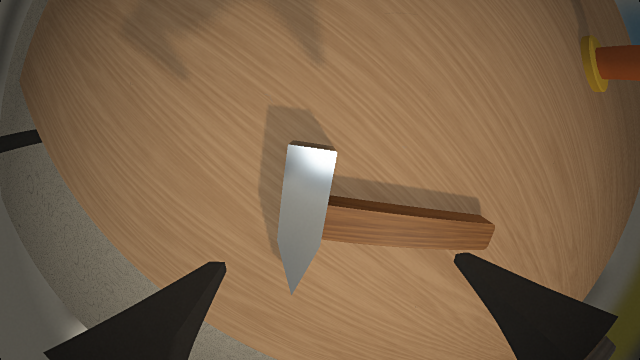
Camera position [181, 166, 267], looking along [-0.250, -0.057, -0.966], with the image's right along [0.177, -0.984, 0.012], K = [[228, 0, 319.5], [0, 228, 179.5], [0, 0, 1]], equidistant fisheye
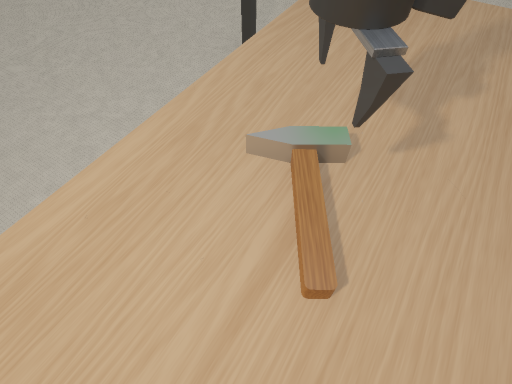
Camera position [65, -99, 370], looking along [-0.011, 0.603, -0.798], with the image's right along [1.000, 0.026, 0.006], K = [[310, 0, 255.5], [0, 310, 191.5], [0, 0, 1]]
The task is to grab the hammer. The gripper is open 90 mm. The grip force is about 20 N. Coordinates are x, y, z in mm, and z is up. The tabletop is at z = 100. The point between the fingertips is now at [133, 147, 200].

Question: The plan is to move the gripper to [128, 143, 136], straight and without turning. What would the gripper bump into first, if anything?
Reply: Nothing

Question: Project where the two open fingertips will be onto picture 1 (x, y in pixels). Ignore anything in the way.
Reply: [267, 213] and [406, 210]

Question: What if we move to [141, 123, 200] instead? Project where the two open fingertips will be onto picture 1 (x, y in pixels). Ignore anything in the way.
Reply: [289, 262] and [498, 243]

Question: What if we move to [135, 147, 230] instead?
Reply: [193, 319] and [496, 300]

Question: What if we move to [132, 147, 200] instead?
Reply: [225, 268] and [453, 260]

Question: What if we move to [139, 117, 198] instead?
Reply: [305, 265] and [501, 244]
